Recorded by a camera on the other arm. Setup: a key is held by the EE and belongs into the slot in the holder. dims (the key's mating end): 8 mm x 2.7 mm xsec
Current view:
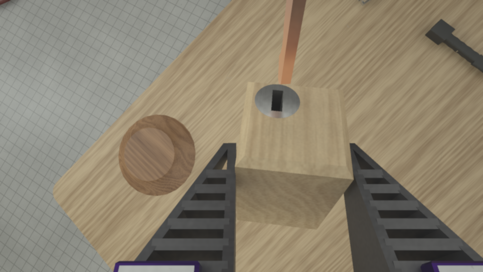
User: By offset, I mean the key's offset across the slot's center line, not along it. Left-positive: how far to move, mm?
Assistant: 0.7 mm
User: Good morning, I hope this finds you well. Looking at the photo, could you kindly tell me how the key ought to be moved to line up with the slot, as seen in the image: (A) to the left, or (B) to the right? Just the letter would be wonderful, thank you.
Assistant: A
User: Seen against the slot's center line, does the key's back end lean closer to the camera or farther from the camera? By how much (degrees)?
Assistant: 4.0 degrees closer
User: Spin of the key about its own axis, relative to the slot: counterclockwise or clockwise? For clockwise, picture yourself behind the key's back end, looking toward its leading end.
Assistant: counterclockwise
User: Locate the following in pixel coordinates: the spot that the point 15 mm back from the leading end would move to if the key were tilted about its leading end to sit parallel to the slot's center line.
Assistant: (290, 35)
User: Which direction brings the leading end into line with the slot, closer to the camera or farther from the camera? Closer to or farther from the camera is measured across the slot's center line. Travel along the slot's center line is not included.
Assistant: closer
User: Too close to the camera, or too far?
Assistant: Too far.
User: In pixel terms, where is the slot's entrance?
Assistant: (277, 100)
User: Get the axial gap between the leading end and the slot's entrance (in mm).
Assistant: 7.3
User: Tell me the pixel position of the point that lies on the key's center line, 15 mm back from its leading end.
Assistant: (289, 38)
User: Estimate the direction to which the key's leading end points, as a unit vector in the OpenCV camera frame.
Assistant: [0.02, 0.51, 0.86]
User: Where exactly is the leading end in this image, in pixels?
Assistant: (283, 80)
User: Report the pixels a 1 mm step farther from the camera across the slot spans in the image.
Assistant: 2.4
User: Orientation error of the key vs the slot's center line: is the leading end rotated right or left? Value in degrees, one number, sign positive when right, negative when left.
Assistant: 0.6
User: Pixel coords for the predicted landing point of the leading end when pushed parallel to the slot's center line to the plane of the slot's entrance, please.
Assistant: (280, 97)
